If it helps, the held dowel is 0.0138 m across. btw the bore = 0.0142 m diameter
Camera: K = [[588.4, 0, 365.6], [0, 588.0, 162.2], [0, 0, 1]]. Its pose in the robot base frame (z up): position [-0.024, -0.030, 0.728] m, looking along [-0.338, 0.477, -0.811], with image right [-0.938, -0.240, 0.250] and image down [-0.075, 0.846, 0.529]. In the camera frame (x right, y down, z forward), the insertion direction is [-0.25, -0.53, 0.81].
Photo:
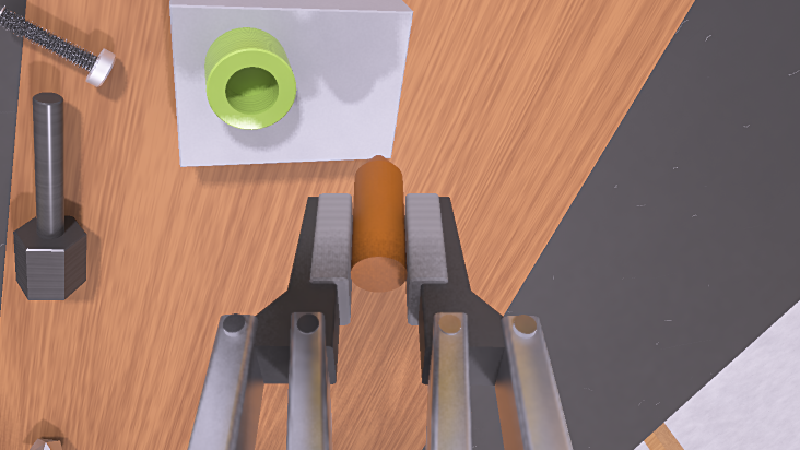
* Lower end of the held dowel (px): (378, 159)
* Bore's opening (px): (252, 91)
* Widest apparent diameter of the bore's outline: 54 px
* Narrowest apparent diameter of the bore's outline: 48 px
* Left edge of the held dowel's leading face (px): (372, 160)
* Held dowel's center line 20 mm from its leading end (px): (378, 208)
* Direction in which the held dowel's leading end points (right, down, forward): [0.01, -0.66, 0.75]
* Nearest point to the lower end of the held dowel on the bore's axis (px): (254, 99)
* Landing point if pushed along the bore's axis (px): (374, 151)
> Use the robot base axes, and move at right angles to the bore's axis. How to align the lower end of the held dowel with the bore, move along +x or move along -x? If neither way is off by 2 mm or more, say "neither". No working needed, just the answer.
+x
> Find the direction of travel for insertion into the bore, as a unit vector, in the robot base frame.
[0.00, 0.00, -1.00]
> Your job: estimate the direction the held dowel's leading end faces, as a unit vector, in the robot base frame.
[-0.22, -0.21, -0.95]
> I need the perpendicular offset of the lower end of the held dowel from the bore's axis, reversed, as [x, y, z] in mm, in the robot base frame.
[39.0, -15.1, 0.0]
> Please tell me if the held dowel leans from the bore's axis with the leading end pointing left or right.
Right
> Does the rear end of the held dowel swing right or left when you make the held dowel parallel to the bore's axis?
Right
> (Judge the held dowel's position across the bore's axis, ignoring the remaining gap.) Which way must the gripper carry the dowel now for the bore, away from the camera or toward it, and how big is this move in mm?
Toward the camera, 33 mm.
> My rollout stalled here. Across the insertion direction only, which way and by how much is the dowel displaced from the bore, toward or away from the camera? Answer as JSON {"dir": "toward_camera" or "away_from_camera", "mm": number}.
{"dir": "away_from_camera", "mm": 33}
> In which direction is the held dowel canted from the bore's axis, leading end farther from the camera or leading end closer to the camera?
Closer
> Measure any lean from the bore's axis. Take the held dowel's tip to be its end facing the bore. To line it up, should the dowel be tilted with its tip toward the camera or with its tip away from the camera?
Tilt it 4° with its tip away from the camera.
